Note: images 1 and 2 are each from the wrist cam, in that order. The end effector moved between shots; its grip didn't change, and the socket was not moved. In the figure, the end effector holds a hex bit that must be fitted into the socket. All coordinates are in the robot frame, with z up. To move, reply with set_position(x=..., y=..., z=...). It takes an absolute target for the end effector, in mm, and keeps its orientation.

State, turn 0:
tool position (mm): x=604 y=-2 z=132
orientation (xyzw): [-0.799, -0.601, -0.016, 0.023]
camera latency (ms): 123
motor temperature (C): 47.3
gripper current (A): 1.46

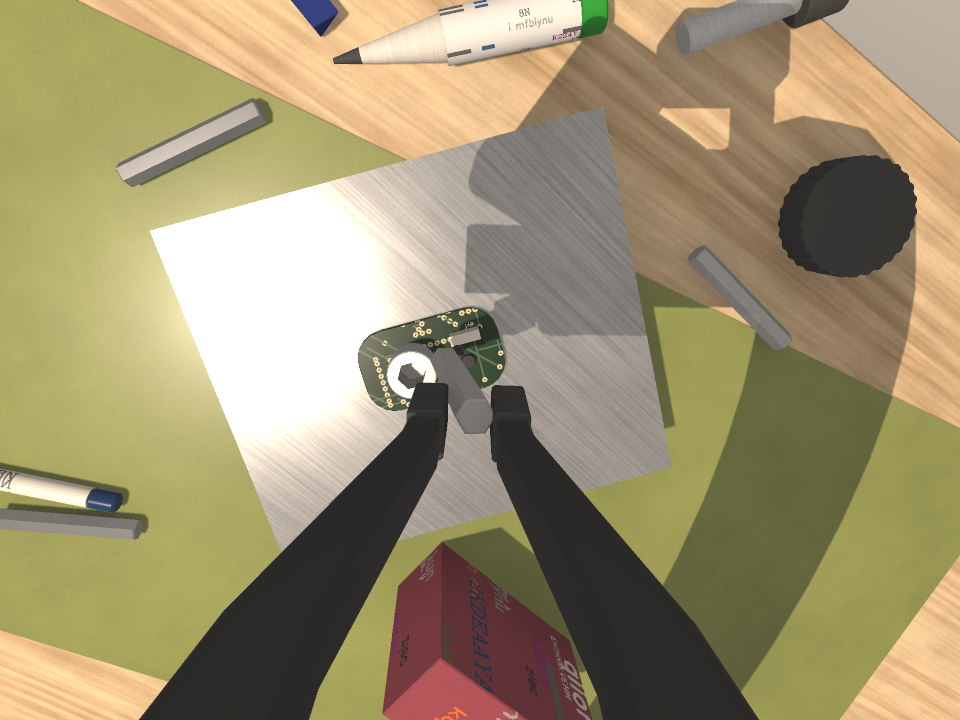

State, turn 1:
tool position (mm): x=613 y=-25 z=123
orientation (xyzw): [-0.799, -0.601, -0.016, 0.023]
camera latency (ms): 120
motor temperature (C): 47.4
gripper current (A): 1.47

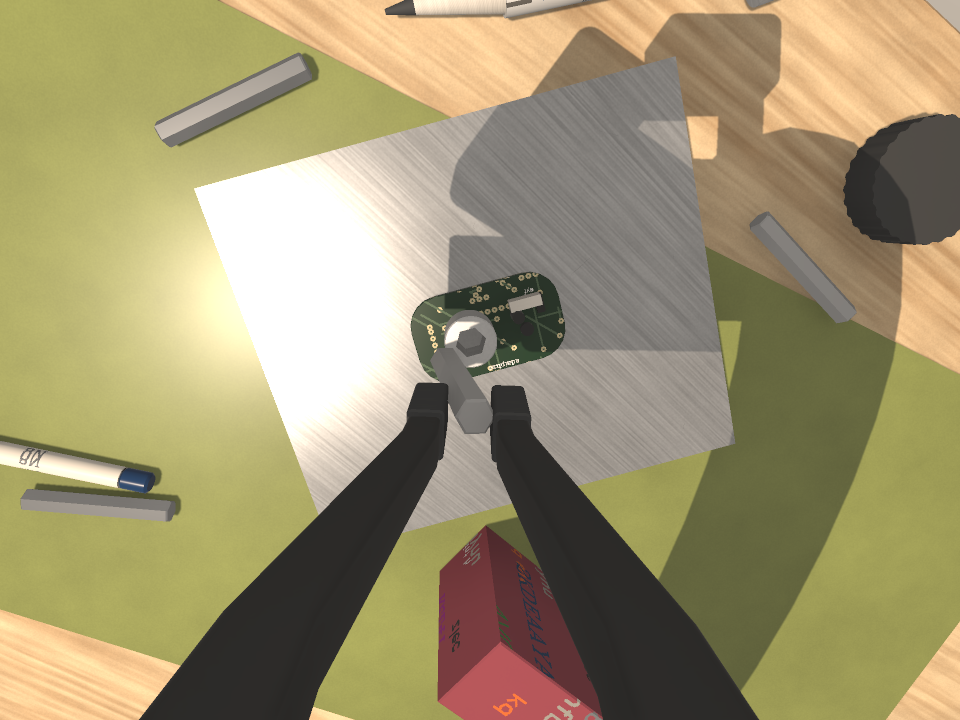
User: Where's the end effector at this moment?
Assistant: x=613 y=-25 z=123
